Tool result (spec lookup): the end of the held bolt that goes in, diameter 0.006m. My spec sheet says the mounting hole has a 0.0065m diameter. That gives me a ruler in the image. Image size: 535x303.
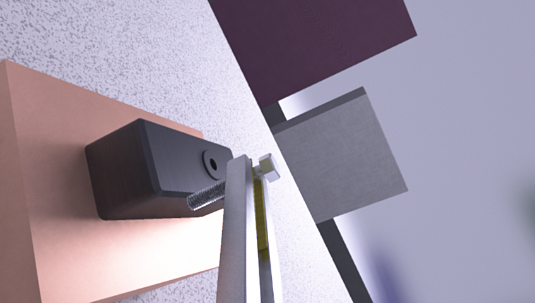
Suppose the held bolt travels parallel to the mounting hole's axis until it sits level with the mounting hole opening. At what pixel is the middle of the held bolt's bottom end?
x=185, y=205
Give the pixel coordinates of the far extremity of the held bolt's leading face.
x=193, y=202
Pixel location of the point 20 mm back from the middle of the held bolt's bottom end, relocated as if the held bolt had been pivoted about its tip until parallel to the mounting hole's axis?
x=234, y=185
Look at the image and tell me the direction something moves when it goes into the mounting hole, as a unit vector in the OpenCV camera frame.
[-0.88, 0.38, 0.28]
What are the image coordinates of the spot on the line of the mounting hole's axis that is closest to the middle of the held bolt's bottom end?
x=217, y=162
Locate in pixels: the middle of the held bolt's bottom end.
x=190, y=203
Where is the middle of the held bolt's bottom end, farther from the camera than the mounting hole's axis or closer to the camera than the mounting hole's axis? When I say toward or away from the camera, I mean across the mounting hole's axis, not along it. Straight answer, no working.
closer
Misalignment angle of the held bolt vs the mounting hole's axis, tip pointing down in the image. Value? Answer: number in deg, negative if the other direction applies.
1
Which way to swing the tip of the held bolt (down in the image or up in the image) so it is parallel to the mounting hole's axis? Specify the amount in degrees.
1° up
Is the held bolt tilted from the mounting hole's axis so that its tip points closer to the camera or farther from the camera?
closer
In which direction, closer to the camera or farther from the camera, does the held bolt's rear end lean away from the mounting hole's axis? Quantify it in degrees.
7° farther
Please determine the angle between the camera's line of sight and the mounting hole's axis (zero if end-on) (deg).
65
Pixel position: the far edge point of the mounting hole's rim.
x=216, y=163
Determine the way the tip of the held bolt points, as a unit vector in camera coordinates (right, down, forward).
[-0.90, 0.41, 0.17]
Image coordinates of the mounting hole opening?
x=213, y=164
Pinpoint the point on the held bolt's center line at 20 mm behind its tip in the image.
x=235, y=183
